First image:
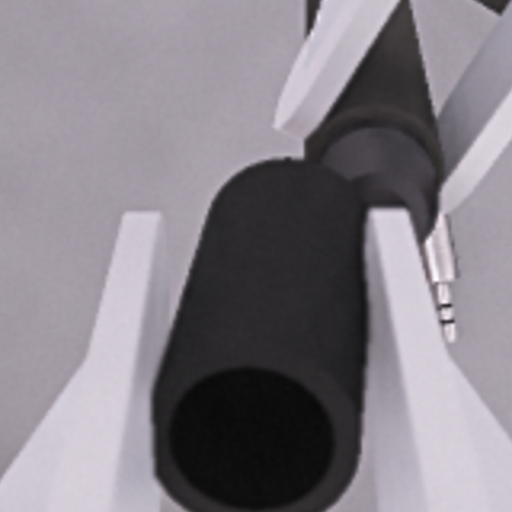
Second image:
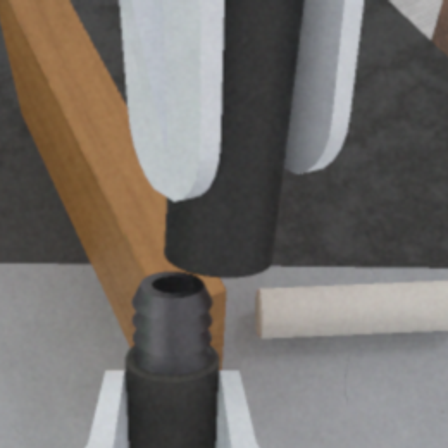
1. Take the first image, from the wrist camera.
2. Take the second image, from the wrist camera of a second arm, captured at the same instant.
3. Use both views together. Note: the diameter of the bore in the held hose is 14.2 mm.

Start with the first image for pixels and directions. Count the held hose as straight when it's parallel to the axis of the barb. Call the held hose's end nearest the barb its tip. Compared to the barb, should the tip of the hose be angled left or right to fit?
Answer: Left.
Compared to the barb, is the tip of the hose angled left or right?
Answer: Right.
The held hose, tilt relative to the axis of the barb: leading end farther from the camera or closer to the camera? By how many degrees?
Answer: 0.2° closer
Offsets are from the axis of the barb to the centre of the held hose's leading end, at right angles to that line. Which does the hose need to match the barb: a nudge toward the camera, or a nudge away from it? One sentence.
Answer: It needs a nudge toward the camera.
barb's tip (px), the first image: (379, 217)
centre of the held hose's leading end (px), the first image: (290, 236)
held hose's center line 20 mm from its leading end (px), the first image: (274, 319)
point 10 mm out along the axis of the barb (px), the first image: (382, 255)
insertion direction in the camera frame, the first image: [0.00, -0.43, 0.90]
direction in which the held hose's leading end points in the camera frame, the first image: [0.07, -0.43, 0.90]
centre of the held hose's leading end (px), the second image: (218, 257)
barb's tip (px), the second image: (172, 284)
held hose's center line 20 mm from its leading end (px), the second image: (228, 138)
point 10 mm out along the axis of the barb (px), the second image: (172, 226)
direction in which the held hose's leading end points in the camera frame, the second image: [-0.05, 0.85, 0.52]
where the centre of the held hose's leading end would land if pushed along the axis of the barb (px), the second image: (217, 270)
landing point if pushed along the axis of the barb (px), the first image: (290, 228)
